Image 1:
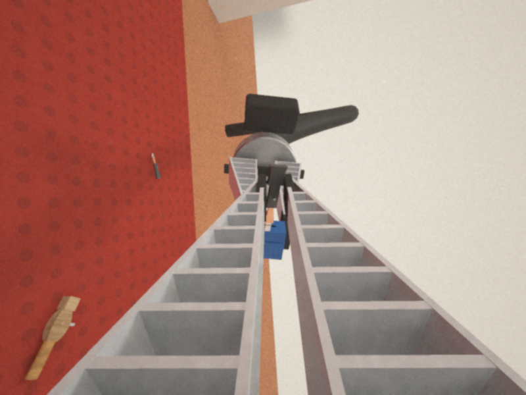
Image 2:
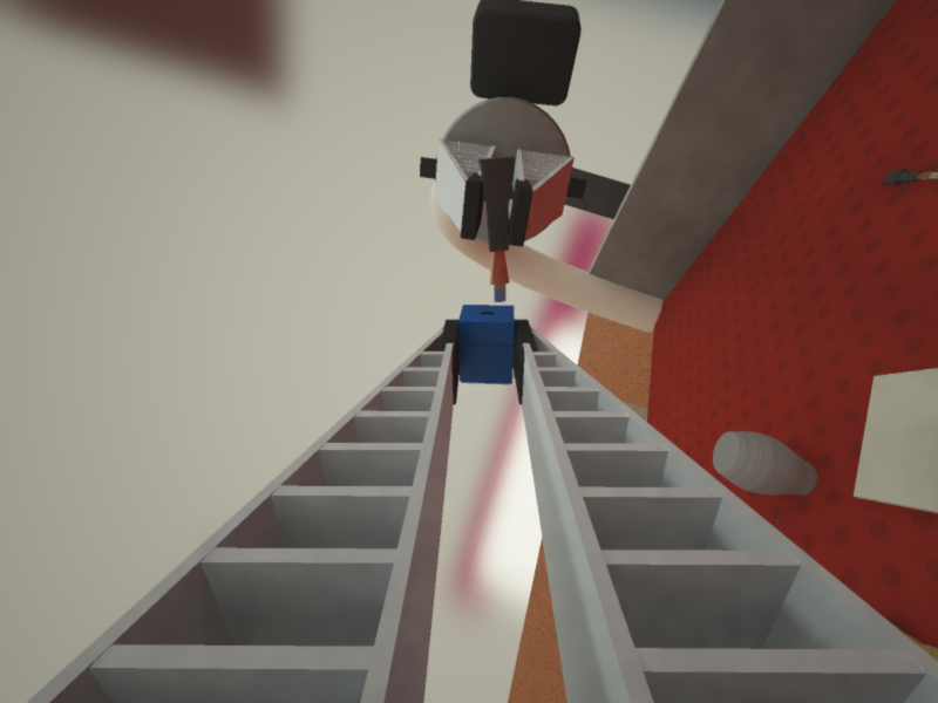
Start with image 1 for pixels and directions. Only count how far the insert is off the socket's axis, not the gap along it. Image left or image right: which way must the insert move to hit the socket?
Image right
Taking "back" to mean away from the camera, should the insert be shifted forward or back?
back
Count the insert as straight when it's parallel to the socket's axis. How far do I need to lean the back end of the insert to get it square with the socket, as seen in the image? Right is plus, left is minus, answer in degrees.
-3°
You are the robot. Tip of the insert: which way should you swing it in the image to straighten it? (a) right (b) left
a
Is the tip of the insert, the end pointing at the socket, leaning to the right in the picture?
No
